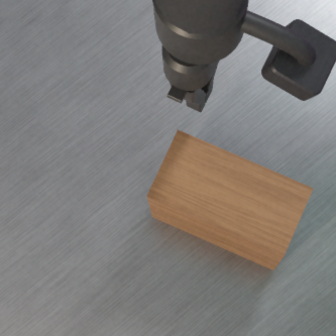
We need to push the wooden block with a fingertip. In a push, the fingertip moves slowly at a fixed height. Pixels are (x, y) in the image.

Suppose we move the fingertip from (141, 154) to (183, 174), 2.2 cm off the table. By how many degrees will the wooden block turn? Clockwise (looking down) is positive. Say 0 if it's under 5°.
0
